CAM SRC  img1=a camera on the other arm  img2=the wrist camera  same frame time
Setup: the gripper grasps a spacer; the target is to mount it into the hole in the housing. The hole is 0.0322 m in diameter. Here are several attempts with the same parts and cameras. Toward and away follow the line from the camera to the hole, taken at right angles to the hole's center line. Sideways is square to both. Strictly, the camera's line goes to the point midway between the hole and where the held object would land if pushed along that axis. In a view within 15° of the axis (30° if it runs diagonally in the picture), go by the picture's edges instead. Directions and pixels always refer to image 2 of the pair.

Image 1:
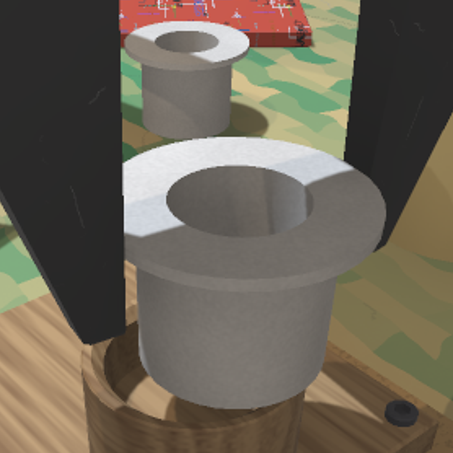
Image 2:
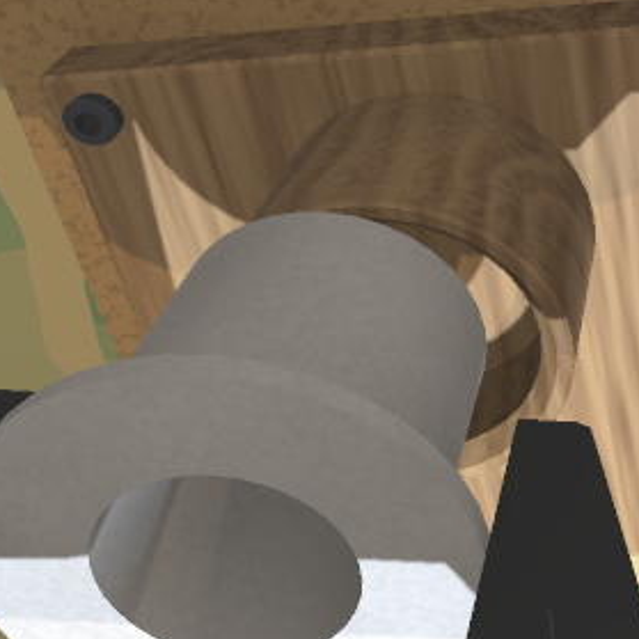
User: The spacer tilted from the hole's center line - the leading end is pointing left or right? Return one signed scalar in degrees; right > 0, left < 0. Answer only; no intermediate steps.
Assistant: 0

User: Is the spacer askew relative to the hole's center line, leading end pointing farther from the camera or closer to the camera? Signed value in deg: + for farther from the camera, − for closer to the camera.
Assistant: 0

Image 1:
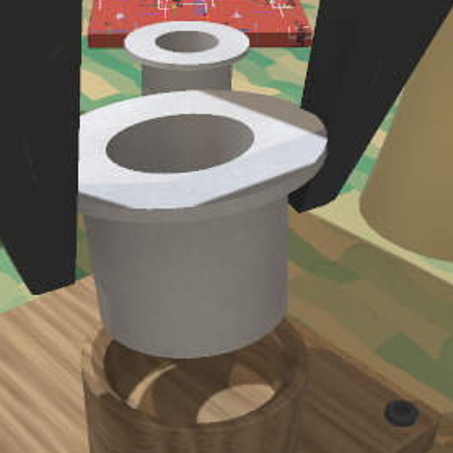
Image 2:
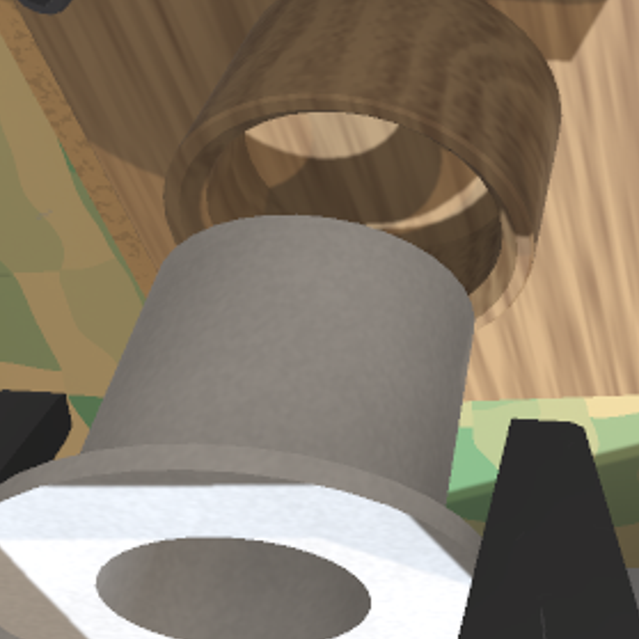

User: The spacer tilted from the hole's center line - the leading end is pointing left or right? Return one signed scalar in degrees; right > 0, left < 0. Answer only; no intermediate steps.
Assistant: -4

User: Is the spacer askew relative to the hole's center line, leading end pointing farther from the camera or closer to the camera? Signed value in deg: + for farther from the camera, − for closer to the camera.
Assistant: -3
